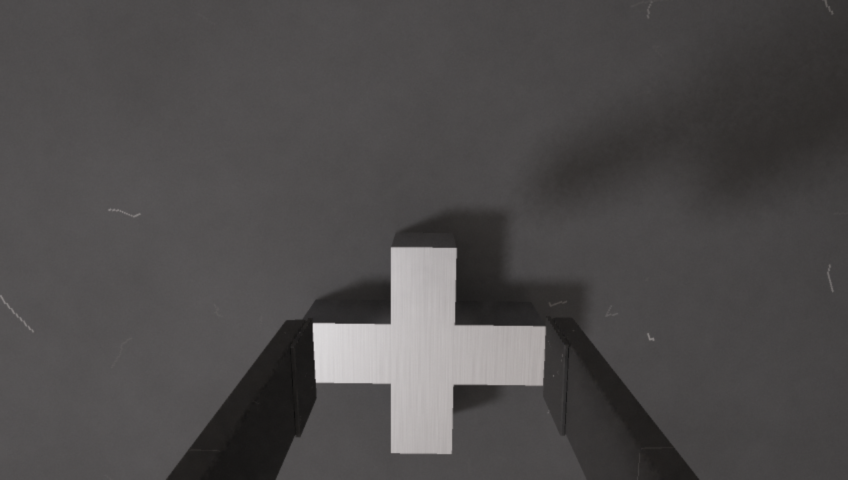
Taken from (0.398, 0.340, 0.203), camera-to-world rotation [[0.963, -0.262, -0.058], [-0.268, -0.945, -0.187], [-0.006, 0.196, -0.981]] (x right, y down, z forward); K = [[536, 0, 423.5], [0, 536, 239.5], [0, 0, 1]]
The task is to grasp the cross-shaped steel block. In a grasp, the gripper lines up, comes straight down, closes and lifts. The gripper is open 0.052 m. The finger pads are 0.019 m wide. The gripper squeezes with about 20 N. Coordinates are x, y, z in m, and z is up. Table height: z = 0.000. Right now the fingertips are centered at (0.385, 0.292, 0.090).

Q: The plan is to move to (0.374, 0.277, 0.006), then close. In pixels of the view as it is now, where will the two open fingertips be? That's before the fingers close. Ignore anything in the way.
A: (343, 309) and (478, 308)

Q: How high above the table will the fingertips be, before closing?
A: 0.006 m

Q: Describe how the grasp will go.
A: A finger hits the cross-shaped steel block on the way in.
